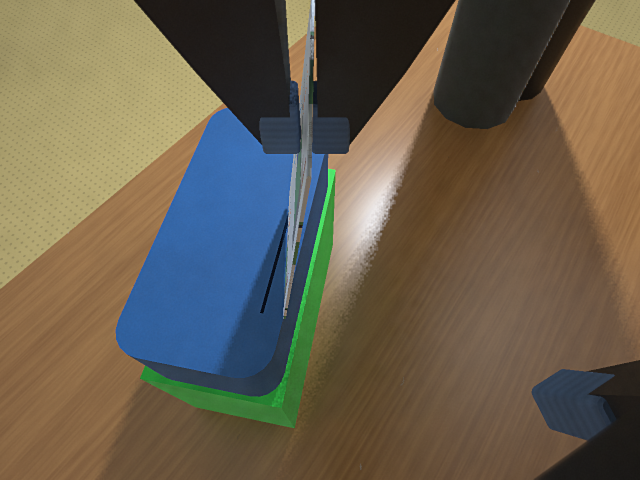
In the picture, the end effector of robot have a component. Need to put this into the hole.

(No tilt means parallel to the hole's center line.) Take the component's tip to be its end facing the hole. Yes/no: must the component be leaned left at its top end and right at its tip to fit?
yes

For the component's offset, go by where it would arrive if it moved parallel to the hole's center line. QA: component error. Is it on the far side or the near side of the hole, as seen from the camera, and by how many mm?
Near side, 3.7 mm

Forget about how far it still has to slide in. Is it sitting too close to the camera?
Yes

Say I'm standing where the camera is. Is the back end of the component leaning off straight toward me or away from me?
Toward

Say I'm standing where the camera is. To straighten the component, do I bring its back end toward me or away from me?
Away

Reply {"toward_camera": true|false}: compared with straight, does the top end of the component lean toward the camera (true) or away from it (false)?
{"toward_camera": true}

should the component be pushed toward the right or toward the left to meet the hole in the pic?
toward the left

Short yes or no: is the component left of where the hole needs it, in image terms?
No

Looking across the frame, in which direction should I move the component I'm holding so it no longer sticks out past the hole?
To the left.

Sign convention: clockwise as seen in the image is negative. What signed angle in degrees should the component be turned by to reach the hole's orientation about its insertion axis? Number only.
-11

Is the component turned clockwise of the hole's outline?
No.

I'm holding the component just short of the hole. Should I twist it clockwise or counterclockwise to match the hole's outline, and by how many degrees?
Clockwise, 11 degrees.
